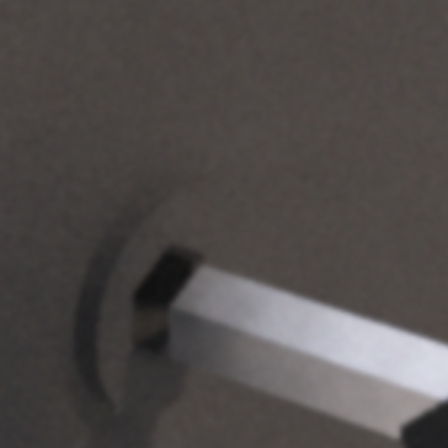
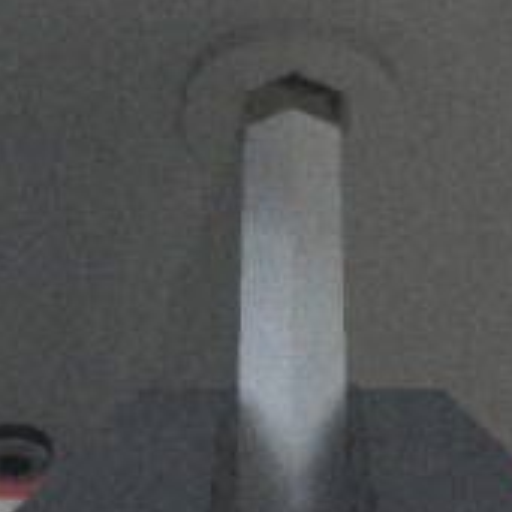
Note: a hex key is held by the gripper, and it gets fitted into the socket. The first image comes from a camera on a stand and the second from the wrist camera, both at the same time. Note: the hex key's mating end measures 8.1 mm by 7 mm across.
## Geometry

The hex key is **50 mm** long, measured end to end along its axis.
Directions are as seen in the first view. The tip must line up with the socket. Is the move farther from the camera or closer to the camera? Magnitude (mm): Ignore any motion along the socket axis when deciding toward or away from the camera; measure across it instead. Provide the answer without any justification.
0 mm
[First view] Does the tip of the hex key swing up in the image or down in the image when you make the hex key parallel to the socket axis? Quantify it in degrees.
0°
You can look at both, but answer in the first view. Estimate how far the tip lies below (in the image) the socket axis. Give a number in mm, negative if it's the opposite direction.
0
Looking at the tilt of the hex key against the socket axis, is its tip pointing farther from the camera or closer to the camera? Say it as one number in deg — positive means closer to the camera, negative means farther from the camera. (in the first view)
0
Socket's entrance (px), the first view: (168, 305)
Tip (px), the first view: (194, 314)
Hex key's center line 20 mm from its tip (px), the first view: (423, 392)
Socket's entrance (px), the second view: (292, 117)
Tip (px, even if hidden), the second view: (292, 141)
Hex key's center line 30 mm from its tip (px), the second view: (292, 482)
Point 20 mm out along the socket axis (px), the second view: (293, 328)
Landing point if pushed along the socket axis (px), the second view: (292, 117)
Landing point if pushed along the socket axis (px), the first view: (168, 305)
